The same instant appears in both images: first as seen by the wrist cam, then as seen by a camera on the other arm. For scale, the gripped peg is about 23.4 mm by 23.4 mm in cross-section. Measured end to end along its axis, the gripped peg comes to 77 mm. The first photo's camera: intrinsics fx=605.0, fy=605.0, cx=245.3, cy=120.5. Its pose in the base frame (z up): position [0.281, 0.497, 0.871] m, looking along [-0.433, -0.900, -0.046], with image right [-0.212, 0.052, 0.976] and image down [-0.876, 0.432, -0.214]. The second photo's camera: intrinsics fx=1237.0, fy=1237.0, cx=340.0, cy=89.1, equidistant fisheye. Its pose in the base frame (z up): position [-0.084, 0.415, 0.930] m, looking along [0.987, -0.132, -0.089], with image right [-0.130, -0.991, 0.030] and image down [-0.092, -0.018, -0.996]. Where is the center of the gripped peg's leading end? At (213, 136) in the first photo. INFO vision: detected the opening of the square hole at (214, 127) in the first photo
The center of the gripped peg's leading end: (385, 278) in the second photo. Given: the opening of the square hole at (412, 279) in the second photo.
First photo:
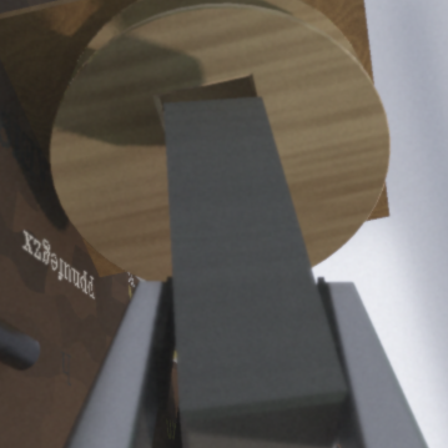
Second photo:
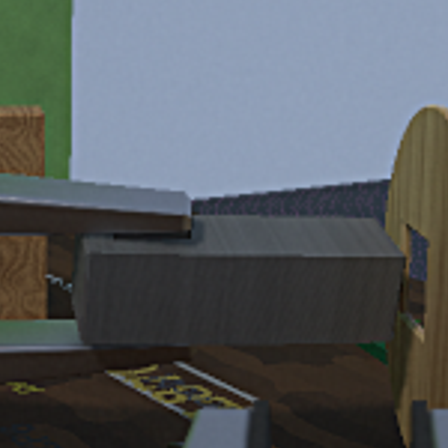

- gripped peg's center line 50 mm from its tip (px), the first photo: (239, 300)
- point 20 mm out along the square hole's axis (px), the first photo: (216, 170)
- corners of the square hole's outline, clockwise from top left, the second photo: (402, 224), (426, 243), (422, 337), (399, 312)
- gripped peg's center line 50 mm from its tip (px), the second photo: (189, 278)
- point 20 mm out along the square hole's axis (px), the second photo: (334, 281)
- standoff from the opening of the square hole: 0.007 m
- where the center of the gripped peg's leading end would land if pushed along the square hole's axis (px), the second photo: (411, 278)
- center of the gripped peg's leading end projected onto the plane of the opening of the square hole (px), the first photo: (213, 123)
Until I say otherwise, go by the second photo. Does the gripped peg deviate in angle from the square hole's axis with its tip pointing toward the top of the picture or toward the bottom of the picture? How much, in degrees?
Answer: down, 0.9 degrees
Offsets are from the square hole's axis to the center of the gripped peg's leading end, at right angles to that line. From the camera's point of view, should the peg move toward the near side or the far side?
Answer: Toward the near side.
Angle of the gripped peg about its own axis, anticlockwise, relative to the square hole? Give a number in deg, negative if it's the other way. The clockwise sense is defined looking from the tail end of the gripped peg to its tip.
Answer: -12.3
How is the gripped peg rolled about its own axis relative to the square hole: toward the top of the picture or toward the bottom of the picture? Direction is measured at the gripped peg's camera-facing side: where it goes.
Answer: down
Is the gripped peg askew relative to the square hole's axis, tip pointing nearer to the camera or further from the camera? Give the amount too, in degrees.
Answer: further, 7.5 degrees
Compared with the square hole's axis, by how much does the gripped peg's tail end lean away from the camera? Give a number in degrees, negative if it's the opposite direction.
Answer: -7.5
